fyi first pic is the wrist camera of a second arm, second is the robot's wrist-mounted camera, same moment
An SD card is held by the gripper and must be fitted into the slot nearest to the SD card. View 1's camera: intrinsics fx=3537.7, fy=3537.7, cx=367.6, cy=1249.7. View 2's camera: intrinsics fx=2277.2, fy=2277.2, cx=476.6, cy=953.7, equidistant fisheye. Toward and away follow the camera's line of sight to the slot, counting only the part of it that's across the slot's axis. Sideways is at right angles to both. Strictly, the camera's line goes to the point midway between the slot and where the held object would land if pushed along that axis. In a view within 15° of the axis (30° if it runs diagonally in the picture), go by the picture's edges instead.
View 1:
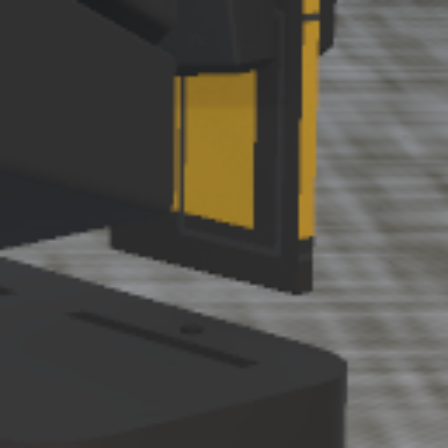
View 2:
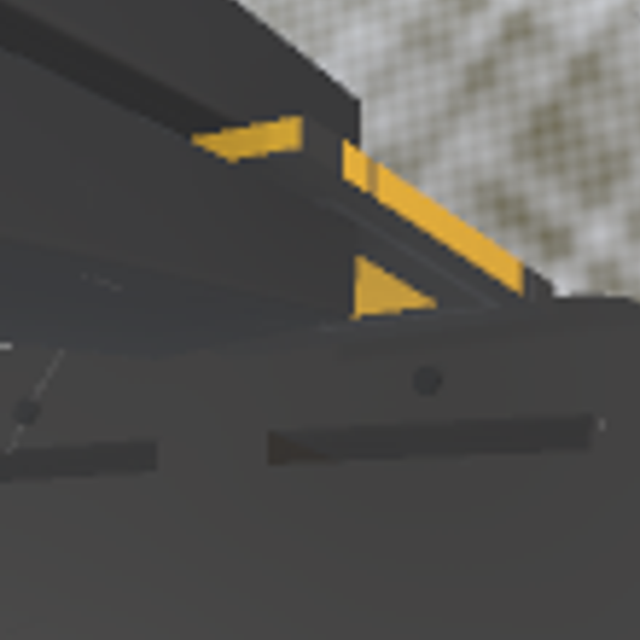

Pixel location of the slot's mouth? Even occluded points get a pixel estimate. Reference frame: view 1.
(160, 338)
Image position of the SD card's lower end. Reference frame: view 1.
(209, 270)
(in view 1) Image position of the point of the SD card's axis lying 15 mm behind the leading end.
(211, 106)
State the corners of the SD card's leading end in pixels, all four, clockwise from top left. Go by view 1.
(110, 249), (125, 246), (312, 292), (297, 296)
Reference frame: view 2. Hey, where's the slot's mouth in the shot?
(423, 439)
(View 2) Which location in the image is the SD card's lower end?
(387, 323)
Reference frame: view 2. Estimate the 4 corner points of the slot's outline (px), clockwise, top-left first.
(268, 431), (592, 413), (590, 450), (266, 465)
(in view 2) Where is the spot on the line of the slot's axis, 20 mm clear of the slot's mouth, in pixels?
(270, 365)
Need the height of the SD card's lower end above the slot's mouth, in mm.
5.2 mm
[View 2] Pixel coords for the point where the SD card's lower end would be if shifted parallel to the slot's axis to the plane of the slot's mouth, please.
(423, 343)
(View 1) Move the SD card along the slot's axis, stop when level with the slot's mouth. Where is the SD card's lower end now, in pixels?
(208, 325)
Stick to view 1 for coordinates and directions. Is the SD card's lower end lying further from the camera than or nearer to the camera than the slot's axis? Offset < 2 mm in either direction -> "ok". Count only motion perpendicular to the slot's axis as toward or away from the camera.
further
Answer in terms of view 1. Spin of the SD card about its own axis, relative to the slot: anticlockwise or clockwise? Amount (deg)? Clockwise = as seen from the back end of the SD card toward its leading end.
anticlockwise, 3.1°
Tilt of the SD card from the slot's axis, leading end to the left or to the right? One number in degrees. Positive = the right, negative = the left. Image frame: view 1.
0.0
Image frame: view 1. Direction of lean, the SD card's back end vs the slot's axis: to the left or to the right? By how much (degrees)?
0.0°
